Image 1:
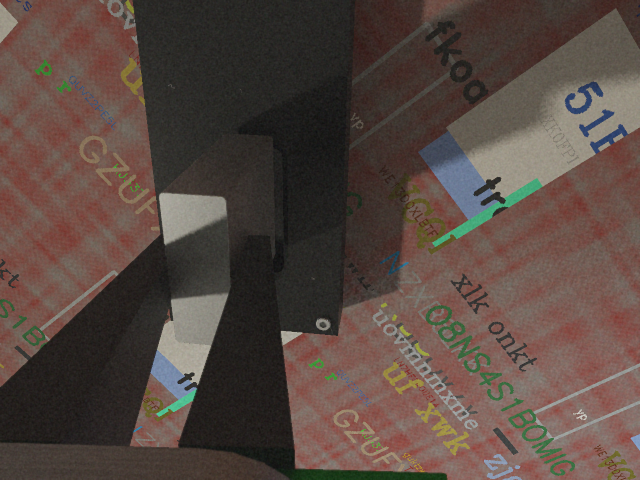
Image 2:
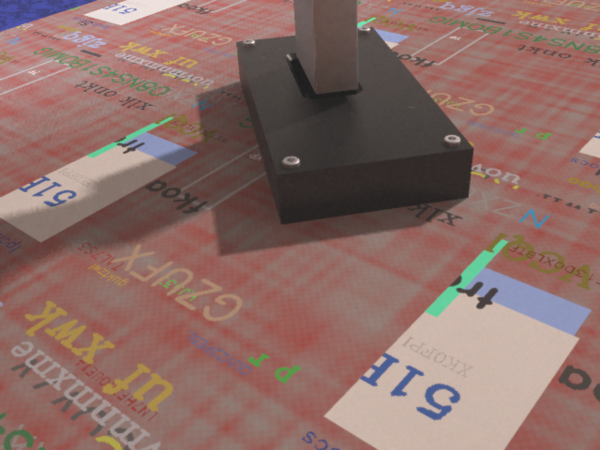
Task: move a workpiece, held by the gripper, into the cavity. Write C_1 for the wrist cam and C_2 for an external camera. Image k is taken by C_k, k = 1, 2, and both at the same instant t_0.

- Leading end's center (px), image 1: (250, 197)
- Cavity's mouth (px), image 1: (253, 214)
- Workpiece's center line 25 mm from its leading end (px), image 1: (229, 228)
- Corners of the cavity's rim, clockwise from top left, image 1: (220, 147), (281, 150), (282, 275), (228, 271)
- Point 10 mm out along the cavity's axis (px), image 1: (246, 226)
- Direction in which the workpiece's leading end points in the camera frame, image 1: [0.13, -0.44, 0.89]
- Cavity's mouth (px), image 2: (321, 72)
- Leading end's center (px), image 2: (325, 70)
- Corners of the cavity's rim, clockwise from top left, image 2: (288, 55), (333, 50), (359, 91), (308, 98)
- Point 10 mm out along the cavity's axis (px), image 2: (321, 49)
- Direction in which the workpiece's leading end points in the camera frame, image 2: [0.05, 0.82, 0.57]
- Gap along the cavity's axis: 3.7 mm
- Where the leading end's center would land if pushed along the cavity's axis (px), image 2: (325, 79)
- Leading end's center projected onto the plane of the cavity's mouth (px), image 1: (252, 193)

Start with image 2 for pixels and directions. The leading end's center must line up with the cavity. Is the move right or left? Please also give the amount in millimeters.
1.4 mm left

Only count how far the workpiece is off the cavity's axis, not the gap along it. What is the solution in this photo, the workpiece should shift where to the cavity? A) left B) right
A

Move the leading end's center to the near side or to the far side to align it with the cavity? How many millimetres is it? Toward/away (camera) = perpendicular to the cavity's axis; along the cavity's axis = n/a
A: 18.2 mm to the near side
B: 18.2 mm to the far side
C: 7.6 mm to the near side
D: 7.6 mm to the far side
D

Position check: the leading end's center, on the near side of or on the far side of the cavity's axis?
Near side
